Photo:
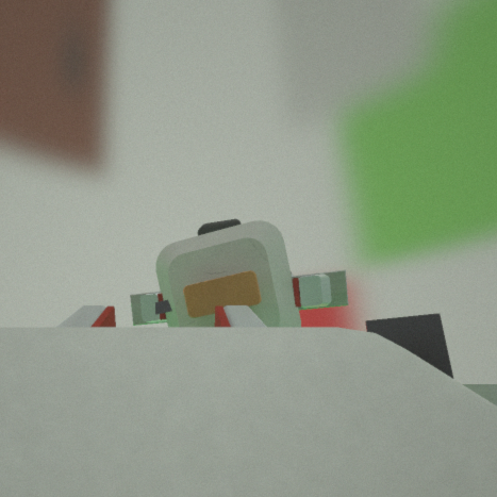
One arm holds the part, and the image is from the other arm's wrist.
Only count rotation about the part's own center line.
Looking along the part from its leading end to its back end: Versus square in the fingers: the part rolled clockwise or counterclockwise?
Counterclockwise

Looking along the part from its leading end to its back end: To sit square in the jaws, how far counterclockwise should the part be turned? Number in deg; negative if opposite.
-6

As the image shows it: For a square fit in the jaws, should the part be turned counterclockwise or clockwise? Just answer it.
Clockwise

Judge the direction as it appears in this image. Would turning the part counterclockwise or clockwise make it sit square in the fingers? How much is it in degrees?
6° clockwise
